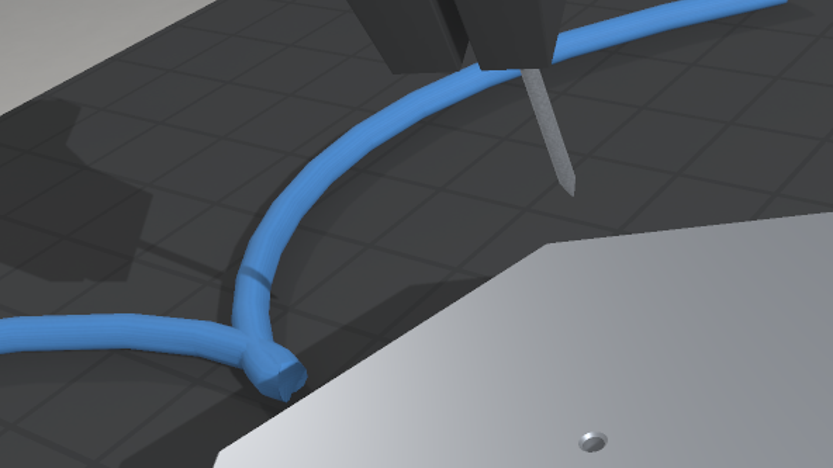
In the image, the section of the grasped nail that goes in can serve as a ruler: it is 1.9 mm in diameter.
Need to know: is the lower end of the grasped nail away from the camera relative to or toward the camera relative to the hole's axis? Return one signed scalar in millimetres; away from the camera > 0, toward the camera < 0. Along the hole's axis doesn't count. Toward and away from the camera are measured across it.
10

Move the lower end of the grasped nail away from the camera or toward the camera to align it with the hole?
toward

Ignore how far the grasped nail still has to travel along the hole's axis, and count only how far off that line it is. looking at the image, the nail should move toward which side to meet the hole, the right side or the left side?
the left side

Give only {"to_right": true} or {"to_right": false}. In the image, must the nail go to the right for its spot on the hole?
{"to_right": false}

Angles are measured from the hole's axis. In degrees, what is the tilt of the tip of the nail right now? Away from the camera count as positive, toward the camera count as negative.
+17°

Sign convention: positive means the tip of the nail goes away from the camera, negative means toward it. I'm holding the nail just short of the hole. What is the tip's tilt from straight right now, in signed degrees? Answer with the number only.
17

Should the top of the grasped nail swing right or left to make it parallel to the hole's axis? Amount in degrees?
right, 6°

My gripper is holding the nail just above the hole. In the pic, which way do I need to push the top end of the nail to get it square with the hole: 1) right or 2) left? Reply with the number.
1
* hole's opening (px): (593, 441)
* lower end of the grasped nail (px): (572, 195)
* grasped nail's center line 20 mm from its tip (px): (530, 72)
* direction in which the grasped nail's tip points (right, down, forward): [0.17, 0.62, 0.76]
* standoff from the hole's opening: 29 mm
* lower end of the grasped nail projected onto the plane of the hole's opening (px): (608, 387)
